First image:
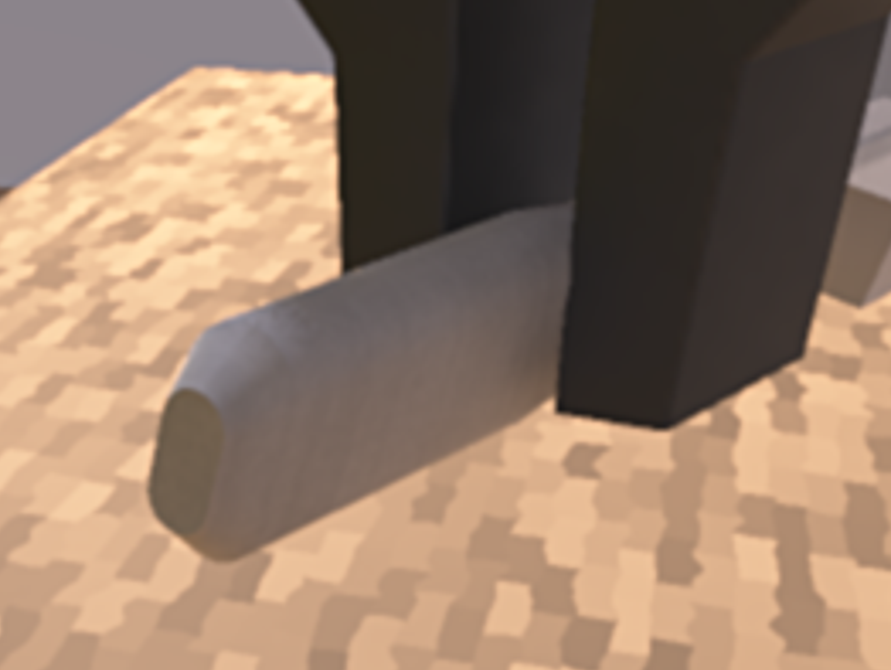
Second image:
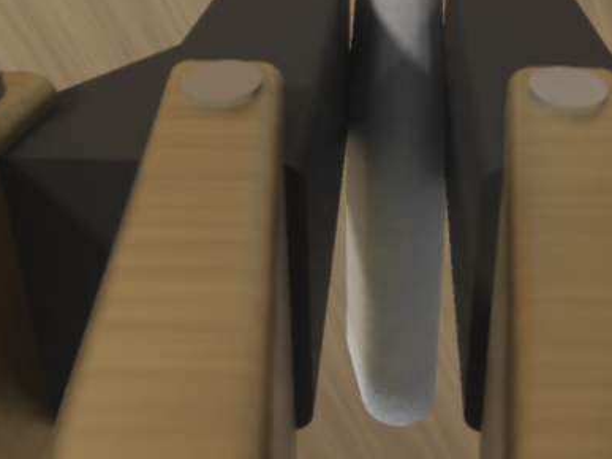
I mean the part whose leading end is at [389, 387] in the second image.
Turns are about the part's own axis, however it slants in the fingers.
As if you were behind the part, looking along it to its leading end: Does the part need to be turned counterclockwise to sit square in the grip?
no
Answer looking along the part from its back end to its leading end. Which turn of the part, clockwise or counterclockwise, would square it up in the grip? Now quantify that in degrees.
15.8° clockwise
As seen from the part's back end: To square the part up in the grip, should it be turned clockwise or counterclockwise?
clockwise
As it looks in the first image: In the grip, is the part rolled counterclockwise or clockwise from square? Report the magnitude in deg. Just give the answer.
15.8° clockwise
